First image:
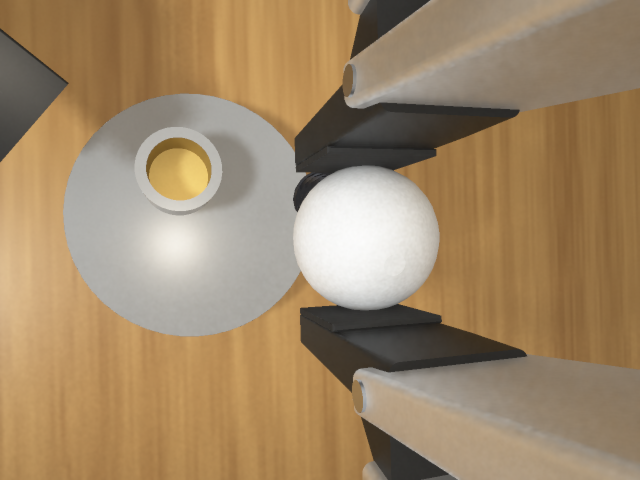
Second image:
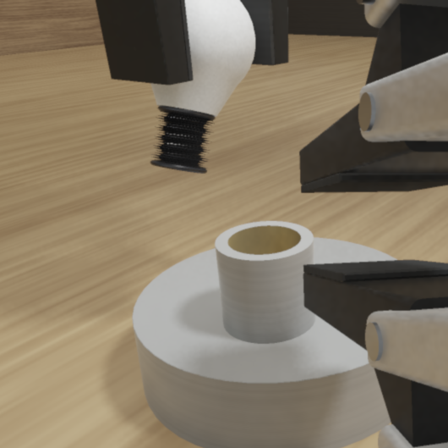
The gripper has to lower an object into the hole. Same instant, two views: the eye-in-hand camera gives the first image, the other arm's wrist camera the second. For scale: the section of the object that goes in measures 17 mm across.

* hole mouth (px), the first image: x=179, y=168
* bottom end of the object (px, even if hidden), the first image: x=320, y=196
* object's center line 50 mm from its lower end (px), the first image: x=388, y=259
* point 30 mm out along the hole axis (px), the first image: x=180, y=150
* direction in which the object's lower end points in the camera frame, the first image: [-0.28, -0.33, 0.90]
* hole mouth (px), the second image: x=264, y=239
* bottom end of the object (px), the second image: x=178, y=169
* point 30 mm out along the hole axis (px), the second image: x=256, y=120
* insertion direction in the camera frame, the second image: [0.02, 0.92, 0.38]
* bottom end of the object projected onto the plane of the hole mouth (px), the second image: x=182, y=200
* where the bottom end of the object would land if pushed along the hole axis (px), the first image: x=311, y=199

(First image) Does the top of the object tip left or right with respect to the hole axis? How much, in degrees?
right, 1°

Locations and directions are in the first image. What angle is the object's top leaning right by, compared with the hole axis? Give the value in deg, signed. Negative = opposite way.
1

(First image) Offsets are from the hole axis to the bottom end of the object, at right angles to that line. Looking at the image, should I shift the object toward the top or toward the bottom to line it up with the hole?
Shift it toward the top of the image.

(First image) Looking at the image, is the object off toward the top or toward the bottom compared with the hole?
It's off toward the bottom of the image.

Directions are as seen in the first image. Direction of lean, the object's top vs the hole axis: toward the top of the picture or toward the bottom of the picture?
down

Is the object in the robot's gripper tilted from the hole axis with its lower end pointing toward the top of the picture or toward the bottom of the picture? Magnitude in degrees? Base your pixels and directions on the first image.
up, 20°

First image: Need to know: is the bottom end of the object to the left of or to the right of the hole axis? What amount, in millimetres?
right, 39.9 mm

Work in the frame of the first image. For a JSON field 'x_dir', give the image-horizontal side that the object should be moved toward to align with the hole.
left
